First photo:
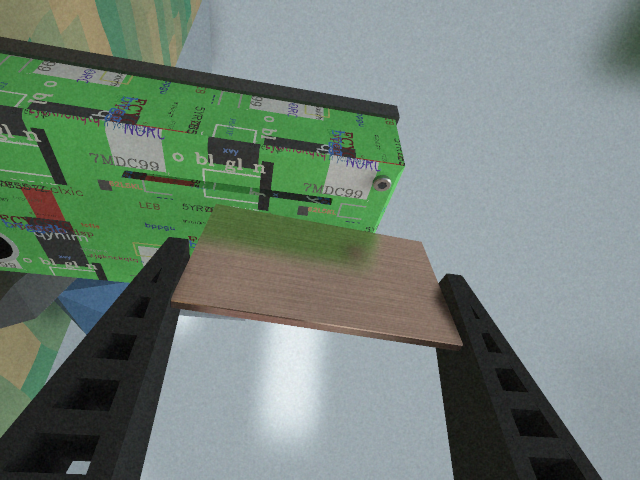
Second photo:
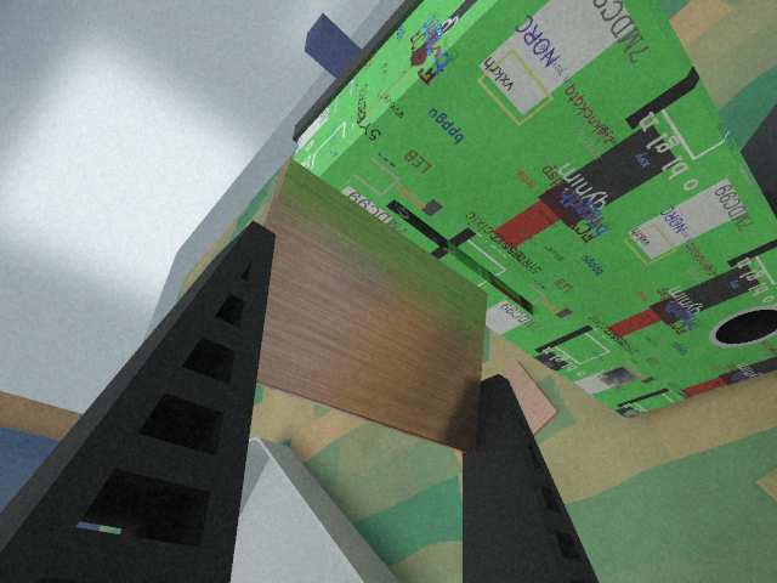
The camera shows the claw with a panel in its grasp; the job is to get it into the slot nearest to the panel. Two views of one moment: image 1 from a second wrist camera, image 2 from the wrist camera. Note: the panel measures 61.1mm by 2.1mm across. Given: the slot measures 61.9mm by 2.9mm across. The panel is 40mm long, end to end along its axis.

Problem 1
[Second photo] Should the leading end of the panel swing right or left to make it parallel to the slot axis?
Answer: Left
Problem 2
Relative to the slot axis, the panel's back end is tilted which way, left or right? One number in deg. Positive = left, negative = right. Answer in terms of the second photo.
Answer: +11
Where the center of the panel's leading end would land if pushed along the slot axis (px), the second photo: (402, 208)
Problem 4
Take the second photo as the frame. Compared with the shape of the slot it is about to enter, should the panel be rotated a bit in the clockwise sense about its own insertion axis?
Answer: No
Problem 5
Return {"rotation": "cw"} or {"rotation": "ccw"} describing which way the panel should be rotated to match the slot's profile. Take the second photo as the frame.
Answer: {"rotation": "ccw"}
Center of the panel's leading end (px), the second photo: (403, 237)
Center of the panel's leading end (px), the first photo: (321, 226)
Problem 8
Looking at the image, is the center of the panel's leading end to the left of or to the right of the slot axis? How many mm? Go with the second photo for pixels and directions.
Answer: Left, 16.2 mm
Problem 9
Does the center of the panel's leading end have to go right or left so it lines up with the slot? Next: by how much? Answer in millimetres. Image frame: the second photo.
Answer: Right, 16.2 mm
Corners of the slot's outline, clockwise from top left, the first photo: (119, 169), (333, 198), (331, 205), (121, 177)
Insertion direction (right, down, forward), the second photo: [0.00, -0.77, 0.64]
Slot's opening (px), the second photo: (473, 265)
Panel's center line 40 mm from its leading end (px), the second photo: (370, 420)
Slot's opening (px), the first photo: (230, 188)
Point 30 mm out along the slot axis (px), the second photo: (489, 363)
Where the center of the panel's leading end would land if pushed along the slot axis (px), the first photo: (321, 202)
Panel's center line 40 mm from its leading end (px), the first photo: (322, 326)
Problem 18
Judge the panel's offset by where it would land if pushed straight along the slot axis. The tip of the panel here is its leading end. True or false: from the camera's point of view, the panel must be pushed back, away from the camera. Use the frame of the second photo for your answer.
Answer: True
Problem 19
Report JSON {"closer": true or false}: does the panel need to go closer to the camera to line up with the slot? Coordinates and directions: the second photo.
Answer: {"closer": false}
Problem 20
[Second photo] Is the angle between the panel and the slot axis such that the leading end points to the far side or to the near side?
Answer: Near side
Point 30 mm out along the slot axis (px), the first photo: (212, 271)
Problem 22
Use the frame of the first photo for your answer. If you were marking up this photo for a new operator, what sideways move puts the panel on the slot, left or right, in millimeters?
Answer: Left, 27.7 mm
